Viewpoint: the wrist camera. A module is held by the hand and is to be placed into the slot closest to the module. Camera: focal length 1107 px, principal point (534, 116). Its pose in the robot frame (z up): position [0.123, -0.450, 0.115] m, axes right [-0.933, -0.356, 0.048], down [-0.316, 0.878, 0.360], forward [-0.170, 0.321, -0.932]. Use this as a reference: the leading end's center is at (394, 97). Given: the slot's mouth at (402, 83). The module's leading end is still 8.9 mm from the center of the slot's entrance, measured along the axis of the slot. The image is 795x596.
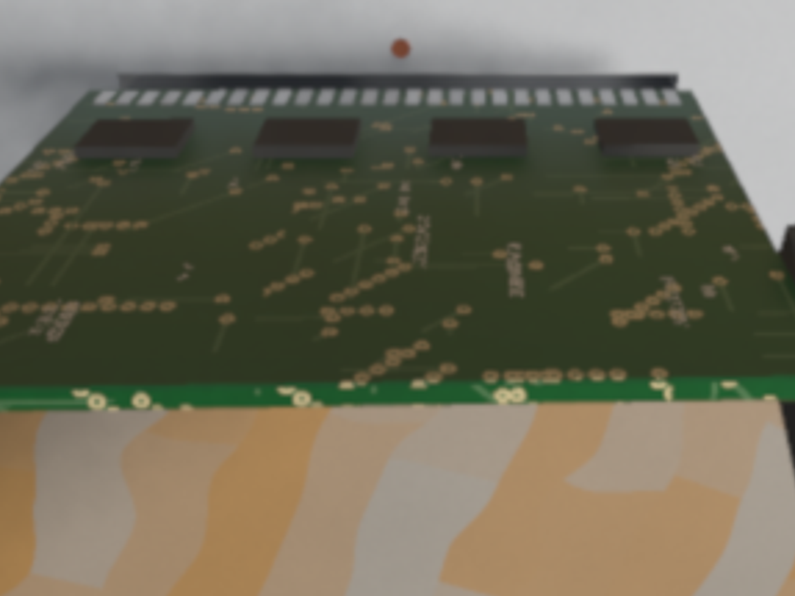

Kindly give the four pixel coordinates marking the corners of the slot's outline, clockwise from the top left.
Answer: (120, 73), (676, 73), (674, 93), (123, 94)
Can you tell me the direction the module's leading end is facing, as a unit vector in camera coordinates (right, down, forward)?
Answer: [-0.05, -0.36, 0.93]
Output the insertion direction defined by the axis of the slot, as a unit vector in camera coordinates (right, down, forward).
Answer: [-0.05, -0.36, 0.93]
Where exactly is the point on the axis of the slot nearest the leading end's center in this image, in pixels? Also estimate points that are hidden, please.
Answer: (396, 115)
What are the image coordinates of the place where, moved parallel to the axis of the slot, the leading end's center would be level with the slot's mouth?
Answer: (401, 67)
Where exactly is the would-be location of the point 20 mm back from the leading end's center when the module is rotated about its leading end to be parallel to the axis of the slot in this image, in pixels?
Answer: (376, 186)
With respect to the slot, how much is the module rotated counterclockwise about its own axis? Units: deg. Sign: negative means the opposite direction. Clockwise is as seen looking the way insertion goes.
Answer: 0.0
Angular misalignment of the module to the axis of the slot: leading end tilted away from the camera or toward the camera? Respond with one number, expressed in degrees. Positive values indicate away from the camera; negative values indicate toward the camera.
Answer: -0.1
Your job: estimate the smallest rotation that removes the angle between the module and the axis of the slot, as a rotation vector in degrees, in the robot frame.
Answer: [0, 0, 0]
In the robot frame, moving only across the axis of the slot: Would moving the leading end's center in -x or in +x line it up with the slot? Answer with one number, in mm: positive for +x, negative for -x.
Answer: -1
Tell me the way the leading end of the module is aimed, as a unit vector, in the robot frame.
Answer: [0.00, 0.00, -1.00]
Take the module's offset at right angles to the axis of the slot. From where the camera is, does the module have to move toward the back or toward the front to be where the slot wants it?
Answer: back
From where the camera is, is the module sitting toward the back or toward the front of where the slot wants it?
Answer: front
